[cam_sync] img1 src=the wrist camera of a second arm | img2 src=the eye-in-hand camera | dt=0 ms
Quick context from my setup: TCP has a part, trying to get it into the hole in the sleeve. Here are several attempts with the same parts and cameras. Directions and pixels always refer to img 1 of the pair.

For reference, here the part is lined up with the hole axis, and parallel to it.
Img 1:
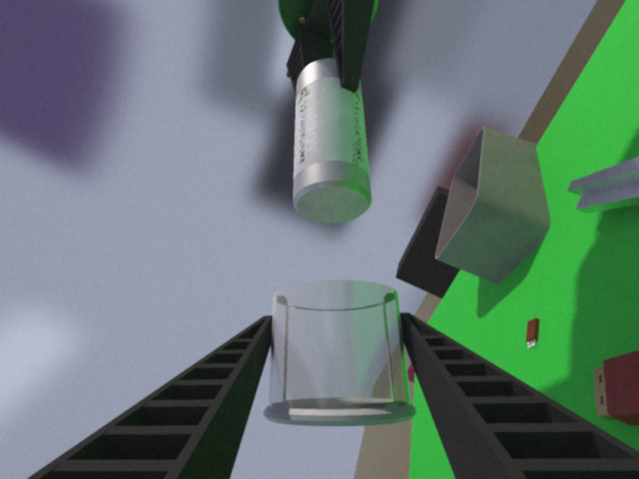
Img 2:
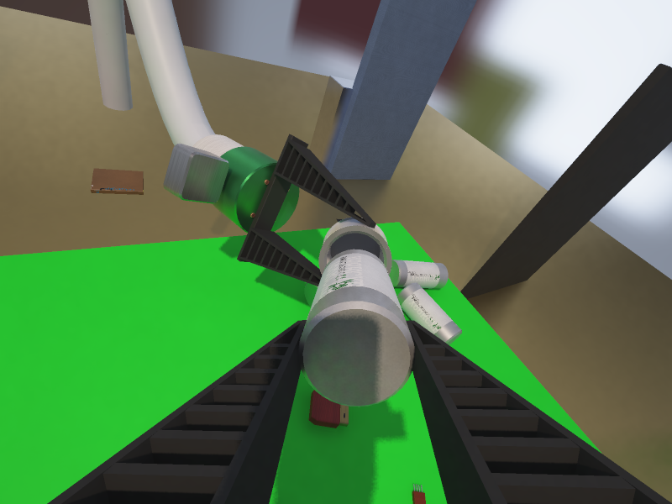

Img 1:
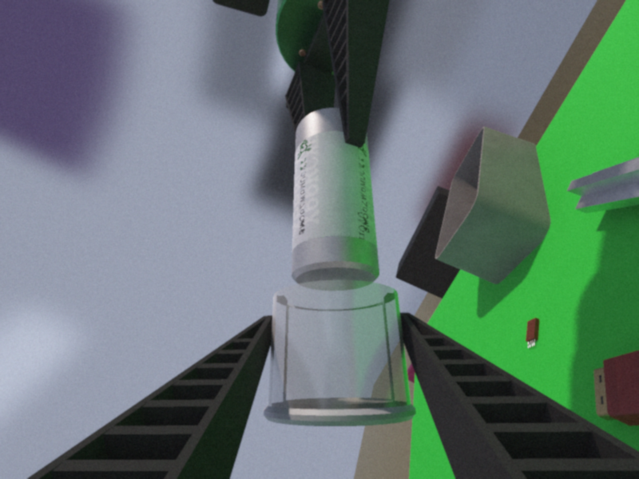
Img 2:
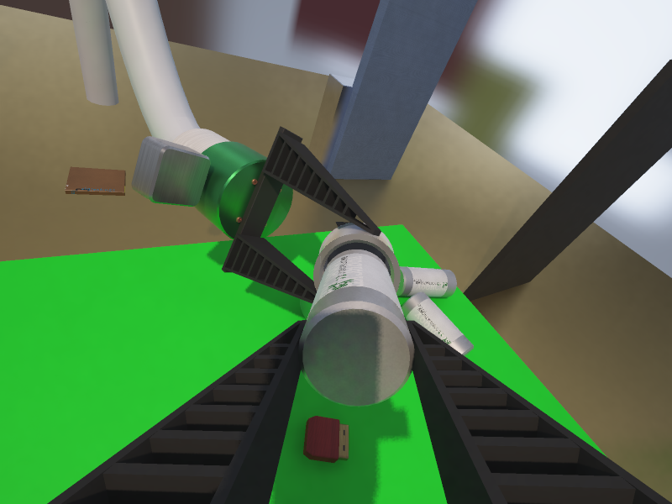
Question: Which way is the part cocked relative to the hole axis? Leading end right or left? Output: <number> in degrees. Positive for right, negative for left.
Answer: -0.2

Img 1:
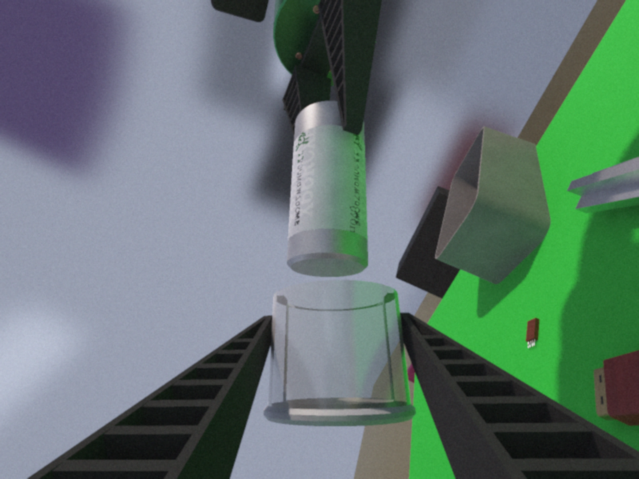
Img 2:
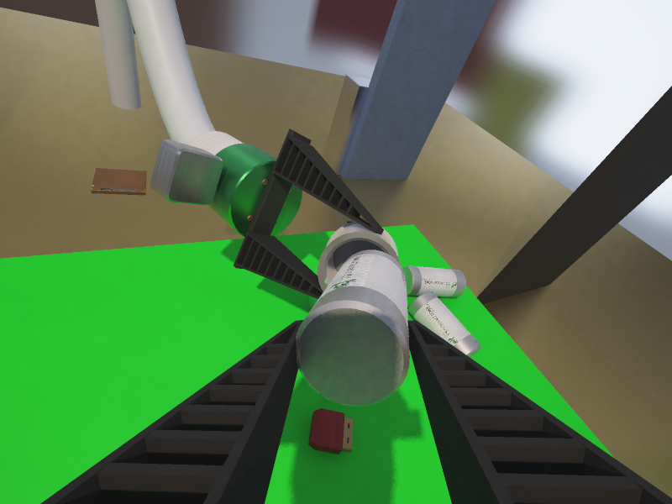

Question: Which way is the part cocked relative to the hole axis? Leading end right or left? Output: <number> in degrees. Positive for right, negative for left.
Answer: -2.1

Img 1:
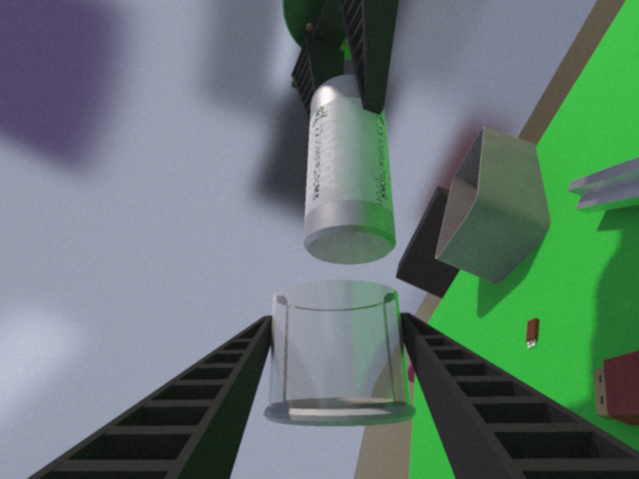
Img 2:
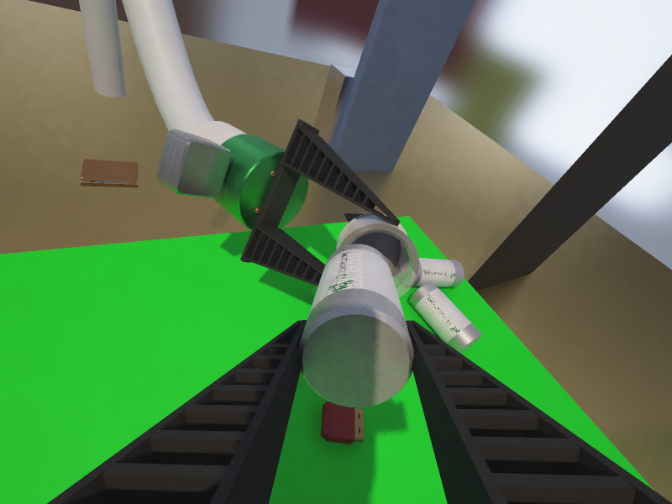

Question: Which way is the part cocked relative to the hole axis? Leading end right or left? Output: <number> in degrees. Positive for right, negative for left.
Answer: -2.1

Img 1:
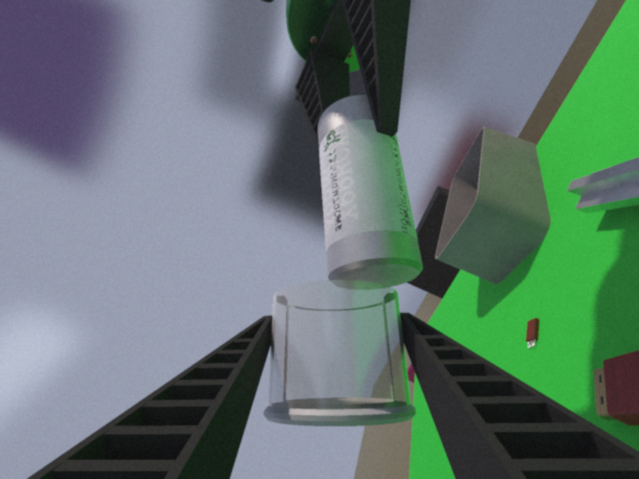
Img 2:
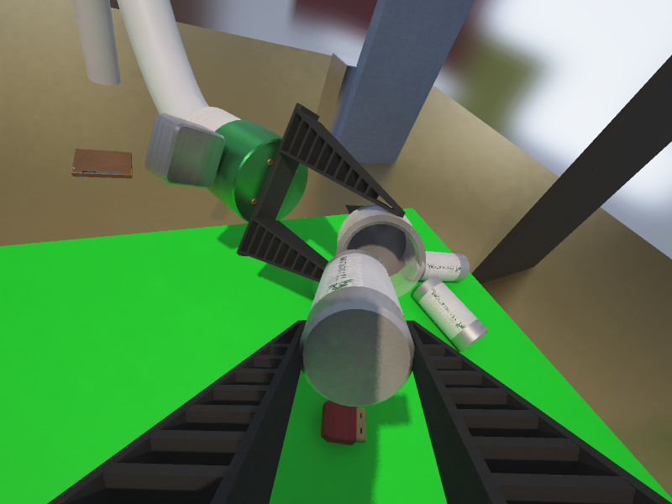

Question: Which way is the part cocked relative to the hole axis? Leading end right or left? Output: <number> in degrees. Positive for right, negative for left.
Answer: +2.4

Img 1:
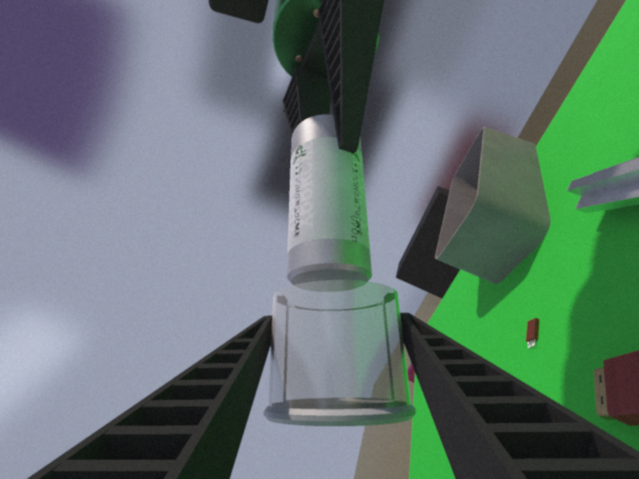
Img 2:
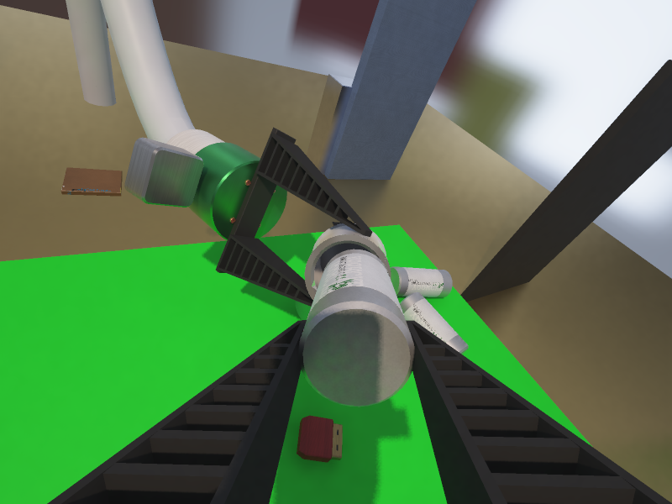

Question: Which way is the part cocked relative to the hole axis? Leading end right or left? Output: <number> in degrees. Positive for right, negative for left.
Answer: 0.0
